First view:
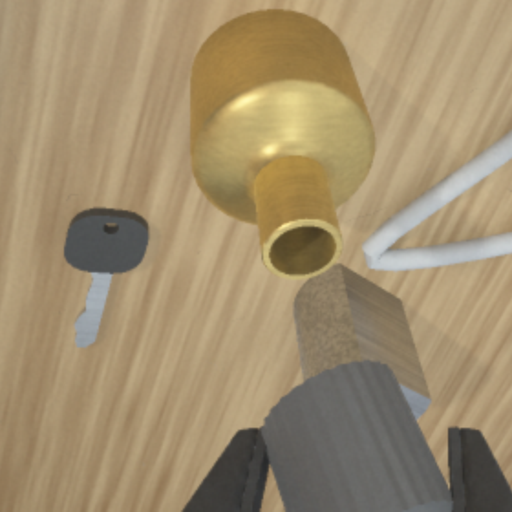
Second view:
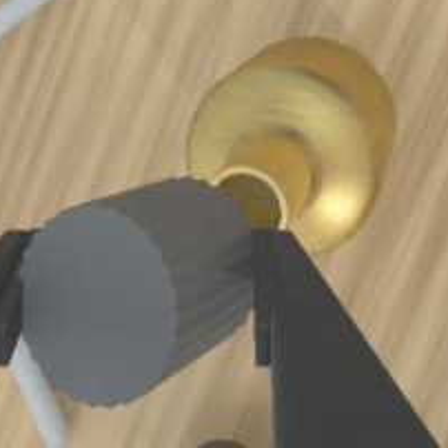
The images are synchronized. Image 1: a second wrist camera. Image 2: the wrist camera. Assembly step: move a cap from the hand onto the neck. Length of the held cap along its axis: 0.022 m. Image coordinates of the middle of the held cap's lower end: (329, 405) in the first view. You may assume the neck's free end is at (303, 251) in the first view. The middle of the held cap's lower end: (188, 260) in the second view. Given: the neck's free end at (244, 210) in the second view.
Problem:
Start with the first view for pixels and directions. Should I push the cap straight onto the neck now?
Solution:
No. Swing the cap's rear end 11° left and 8° to the near side, pivoting on its leading end. Move the cap 3.6 mm to the near side. Then push it straight on.
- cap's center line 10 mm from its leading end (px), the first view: (353, 465)
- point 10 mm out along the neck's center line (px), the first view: (310, 291)
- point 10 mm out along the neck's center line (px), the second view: (228, 231)
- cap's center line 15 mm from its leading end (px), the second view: (127, 288)
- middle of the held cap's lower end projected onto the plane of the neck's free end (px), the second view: (244, 189)
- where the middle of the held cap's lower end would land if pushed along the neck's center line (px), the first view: (304, 264)
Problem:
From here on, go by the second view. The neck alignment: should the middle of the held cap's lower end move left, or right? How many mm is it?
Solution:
0.1 mm right
